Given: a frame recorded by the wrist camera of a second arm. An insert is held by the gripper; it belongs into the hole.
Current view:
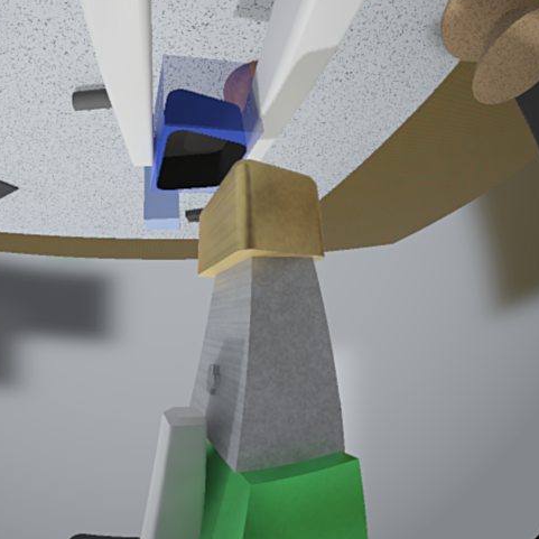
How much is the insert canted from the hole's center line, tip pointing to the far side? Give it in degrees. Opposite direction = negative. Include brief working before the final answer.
Tip at (256, 194)
50 mm back along its center line: (251, 434)
If it were straight, that would be at (270, 434)
The difference has a component of 1.3 px to the far side
At about 1.53 px/mm, that's 1.3 / 1.53 = 0.8 mm
Its back end leans asin(0.8 / 50) = 1° that way, so its tip points to the near side
Final answer: -1
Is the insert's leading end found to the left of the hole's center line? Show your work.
Tip at (256, 194), hole at (199, 166)
Gap along the axis ≈ 16.3 mm
Pushed straight in, it lands at (246, 131)
Its miss has a component of 50.5 px right
Scale that way ≈ 3.86 px/mm
Offset = 50.5 / 3.86 = 13.1 mm
Final answer: No
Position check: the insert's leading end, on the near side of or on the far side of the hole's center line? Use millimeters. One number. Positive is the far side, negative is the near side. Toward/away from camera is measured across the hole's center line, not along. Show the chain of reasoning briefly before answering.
Tip at (256, 194), hole at (199, 166)
Gap along the axis ≈ 16.3 mm
Pushed straight in, it lands at (246, 131)
Its miss has a component of 29.5 px to the near side
Scale that way ≈ 1.97 px/mm
Offset = 29.5 / 1.97 = 15.0 mm
Final answer: -15.0
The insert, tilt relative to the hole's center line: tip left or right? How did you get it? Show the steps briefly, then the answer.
Tip at (256, 194)
50 mm back along its center line: (251, 434)
If it were straight, that would be at (270, 434)
The difference has a component of 18.1 px left
At about 5.26 px/mm, that's 18.1 / 5.26 = 3.4 mm
Its back end leans asin(3.4 / 50) = 4° that way, so its tip points right
Final answer: Right
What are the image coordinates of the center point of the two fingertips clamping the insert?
(253, 405)
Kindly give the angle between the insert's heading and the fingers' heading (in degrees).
4°
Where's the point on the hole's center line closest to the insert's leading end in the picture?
(202, 222)
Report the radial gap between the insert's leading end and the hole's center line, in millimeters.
19.9 mm
